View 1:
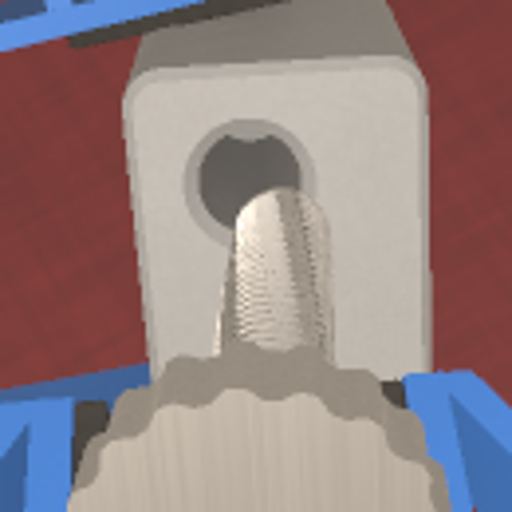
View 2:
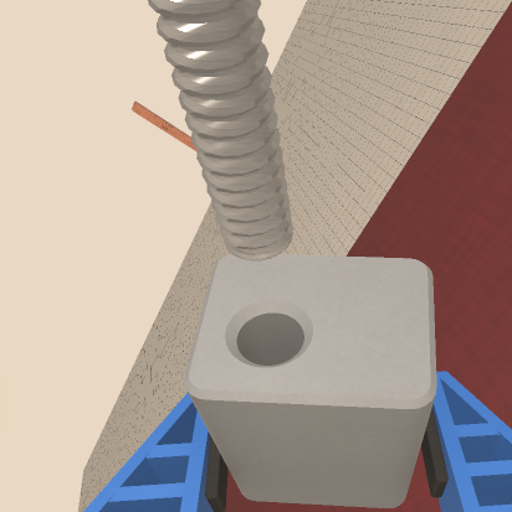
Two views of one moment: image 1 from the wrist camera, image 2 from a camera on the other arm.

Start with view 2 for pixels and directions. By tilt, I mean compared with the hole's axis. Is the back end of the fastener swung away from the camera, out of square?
No

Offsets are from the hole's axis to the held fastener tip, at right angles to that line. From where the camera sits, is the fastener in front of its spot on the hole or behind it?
behind

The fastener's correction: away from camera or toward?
Toward the camera.

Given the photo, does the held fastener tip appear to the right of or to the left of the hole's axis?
right

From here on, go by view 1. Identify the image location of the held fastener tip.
x=282, y=234

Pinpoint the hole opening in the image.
x=250, y=186

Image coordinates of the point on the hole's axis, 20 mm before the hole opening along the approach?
x=251, y=259

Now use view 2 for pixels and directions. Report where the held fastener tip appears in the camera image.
x=259, y=237

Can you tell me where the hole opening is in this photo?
x=269, y=332

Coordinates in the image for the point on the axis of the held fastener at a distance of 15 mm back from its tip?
x=225, y=91

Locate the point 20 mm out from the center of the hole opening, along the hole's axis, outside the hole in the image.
x=238, y=193

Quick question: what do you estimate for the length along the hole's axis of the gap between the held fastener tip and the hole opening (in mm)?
12.9 mm

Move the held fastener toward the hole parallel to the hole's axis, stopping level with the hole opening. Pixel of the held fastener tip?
x=274, y=318

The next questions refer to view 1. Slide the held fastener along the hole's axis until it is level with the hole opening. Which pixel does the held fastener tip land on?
x=279, y=189
